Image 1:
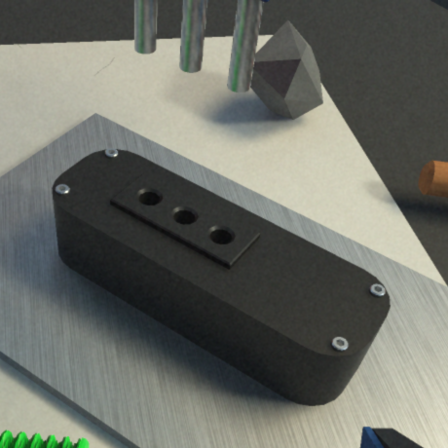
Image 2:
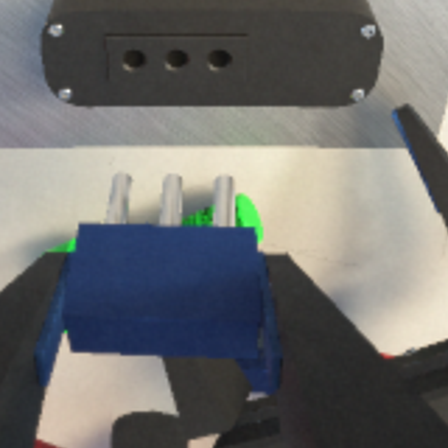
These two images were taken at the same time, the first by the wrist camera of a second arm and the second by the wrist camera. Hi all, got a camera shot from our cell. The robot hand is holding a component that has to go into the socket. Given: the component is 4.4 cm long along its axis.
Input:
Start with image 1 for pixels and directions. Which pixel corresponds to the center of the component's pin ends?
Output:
[190, 67]

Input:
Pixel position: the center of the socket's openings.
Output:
[184, 215]

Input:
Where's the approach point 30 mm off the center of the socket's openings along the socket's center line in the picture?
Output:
[196, 117]

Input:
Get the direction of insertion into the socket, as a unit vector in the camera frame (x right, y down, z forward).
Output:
[-0.06, 0.59, 0.80]

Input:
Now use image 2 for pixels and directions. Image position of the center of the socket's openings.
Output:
[176, 60]

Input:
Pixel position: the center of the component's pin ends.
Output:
[173, 180]

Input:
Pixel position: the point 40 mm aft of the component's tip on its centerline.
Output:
[162, 320]

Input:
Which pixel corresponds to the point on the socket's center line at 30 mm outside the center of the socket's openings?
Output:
[173, 126]

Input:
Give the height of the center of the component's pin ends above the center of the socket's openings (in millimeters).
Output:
44.2 mm

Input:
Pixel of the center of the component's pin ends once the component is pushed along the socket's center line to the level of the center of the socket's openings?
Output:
[177, 74]

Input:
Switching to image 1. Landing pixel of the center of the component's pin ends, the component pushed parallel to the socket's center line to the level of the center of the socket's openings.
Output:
[174, 224]

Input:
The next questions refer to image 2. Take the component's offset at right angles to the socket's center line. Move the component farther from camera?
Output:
No

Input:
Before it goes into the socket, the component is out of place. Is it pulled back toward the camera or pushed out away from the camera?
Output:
Pushed out

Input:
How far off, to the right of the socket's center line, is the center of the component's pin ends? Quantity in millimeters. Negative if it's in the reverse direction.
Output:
0.3

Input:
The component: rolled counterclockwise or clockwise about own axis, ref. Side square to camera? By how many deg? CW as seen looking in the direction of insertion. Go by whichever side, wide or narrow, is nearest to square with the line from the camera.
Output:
counterclockwise, 5°

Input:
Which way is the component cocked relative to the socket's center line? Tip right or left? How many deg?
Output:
right, 2°

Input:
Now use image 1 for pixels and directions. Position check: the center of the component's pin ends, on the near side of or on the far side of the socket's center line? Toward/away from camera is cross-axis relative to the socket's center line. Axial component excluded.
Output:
near side

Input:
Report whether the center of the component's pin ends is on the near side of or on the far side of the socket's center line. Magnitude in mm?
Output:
near side, 4.2 mm
